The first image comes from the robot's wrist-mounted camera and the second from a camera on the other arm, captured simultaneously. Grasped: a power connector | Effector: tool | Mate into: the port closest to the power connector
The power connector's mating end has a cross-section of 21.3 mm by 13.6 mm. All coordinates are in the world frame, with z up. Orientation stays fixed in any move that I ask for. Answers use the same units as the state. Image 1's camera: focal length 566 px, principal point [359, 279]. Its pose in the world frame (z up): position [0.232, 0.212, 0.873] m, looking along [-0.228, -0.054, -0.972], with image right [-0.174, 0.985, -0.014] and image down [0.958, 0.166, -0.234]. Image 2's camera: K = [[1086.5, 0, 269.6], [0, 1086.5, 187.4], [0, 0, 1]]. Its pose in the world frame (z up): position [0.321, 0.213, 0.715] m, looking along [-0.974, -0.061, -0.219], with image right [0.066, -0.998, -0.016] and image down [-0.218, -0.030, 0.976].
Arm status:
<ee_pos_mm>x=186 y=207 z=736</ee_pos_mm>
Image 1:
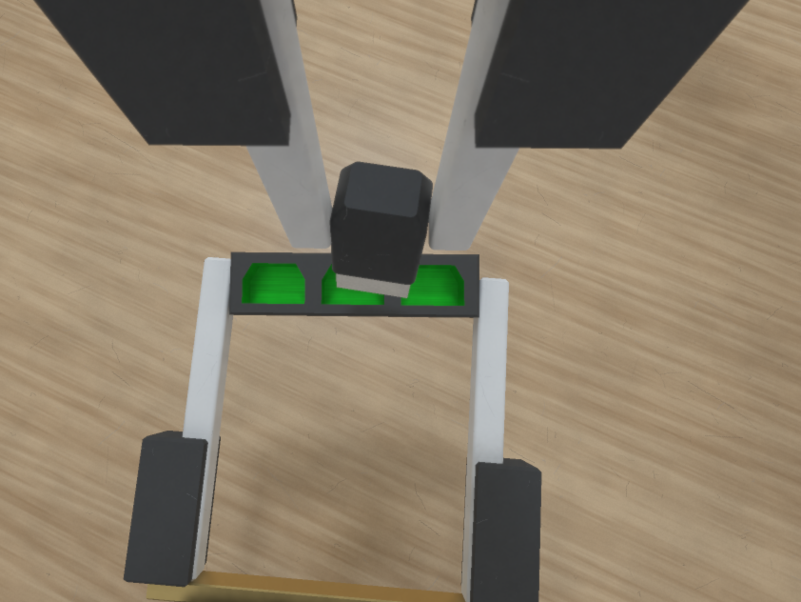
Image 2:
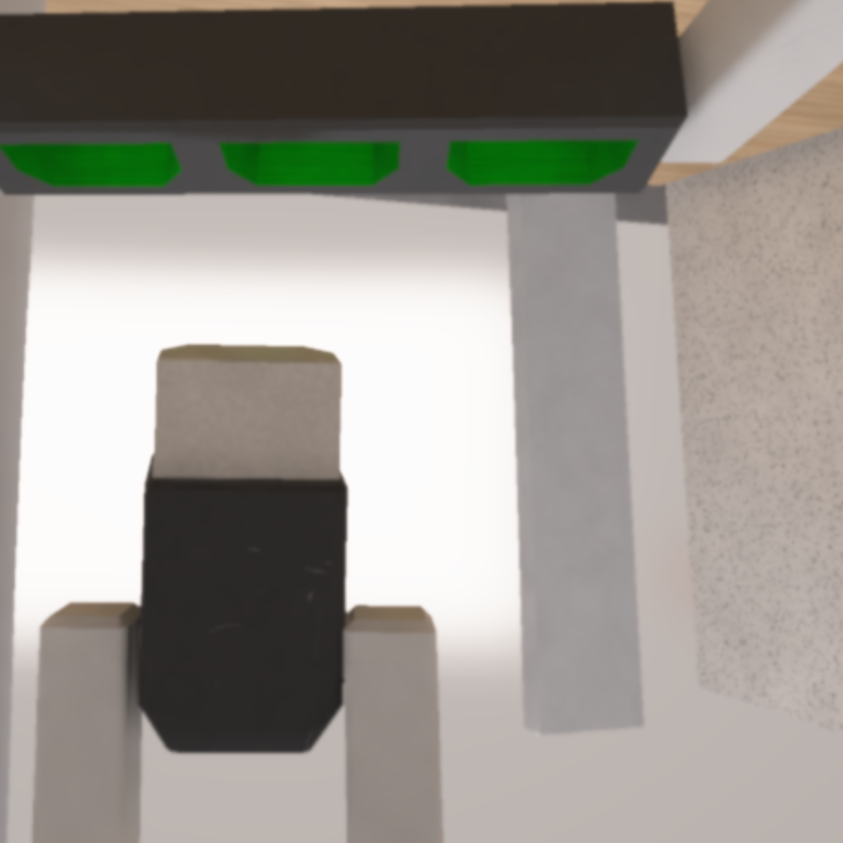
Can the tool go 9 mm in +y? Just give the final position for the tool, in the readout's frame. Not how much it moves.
x=186 y=216 z=736
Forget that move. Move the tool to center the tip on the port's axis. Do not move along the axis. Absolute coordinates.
x=189 y=200 z=736
